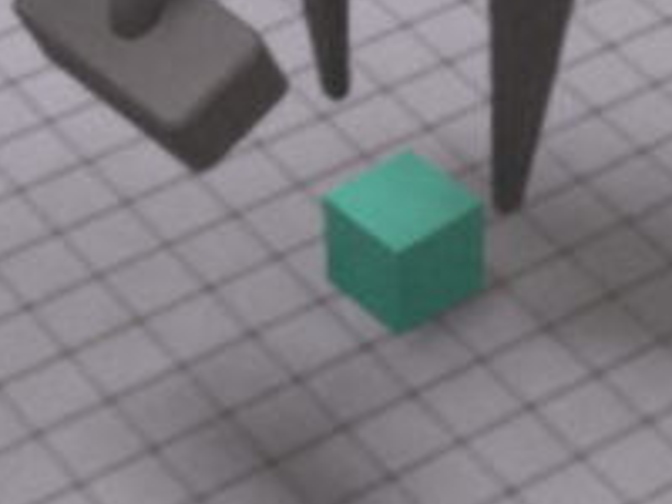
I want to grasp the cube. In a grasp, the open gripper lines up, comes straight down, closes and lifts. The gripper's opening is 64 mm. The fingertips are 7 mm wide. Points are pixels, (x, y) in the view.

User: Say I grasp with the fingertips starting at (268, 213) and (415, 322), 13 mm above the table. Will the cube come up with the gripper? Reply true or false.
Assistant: false
